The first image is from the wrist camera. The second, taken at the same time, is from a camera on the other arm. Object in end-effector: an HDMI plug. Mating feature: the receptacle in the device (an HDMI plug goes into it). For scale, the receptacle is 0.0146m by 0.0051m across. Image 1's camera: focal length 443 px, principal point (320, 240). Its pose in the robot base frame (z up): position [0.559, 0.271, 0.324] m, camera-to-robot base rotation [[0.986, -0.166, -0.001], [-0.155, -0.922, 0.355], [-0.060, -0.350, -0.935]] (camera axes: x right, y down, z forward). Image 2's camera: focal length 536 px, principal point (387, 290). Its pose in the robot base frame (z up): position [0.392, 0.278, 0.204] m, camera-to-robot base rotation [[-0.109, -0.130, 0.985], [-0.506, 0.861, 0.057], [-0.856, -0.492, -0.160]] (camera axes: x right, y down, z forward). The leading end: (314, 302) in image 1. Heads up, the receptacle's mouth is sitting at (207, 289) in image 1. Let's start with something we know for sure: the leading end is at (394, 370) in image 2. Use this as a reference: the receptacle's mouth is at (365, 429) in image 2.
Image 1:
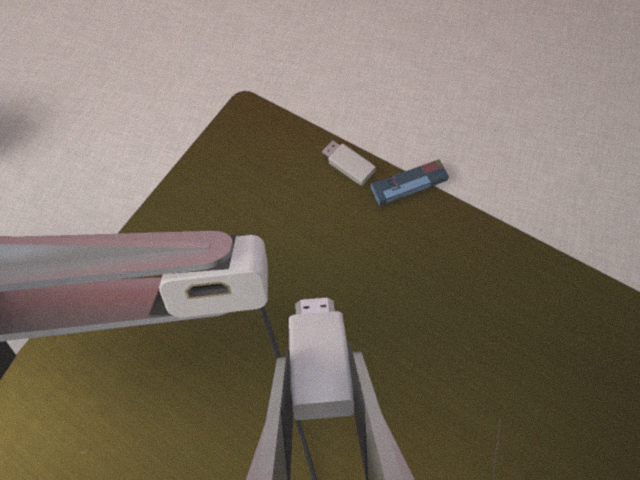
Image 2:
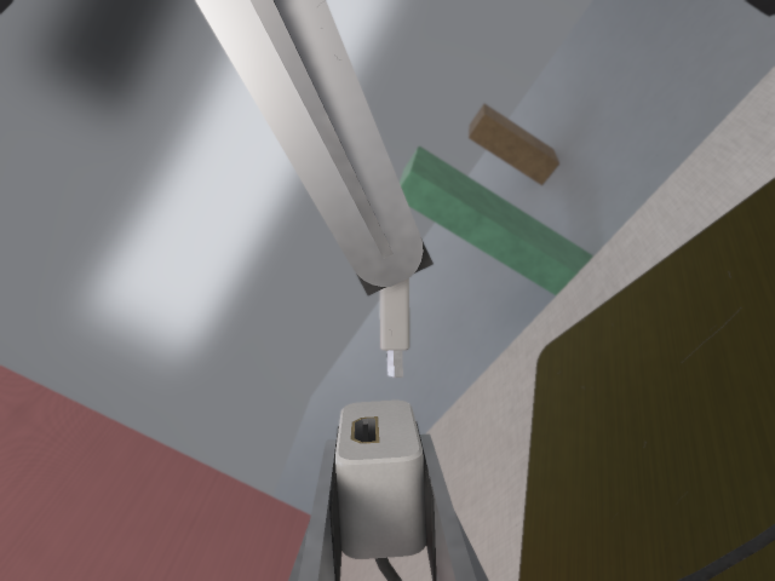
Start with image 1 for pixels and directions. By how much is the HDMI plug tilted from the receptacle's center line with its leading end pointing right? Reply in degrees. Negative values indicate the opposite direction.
1
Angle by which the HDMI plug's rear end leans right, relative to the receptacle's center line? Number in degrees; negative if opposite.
-1
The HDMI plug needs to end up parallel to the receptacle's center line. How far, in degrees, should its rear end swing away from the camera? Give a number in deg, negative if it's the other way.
-2
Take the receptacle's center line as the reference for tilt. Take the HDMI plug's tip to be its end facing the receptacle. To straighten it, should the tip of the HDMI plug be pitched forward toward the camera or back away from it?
The tip should be pitched back away from the camera.
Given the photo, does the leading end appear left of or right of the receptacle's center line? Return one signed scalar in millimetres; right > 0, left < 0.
38.8
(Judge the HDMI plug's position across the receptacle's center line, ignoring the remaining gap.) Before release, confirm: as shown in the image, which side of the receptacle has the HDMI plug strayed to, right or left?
Right
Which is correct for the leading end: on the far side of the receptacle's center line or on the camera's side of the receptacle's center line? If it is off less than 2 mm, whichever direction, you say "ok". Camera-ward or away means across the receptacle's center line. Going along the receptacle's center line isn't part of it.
Far side
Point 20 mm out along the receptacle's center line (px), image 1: (200, 331)
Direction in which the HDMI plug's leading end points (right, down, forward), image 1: [-0.07, -0.61, 0.79]
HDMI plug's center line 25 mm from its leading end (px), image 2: (393, 291)
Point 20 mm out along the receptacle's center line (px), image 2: (360, 349)
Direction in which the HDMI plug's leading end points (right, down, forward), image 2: [0.01, 0.99, 0.16]
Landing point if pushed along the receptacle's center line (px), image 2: (395, 380)
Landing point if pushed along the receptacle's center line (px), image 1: (313, 297)
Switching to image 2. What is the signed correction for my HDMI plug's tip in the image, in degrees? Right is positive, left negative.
2°
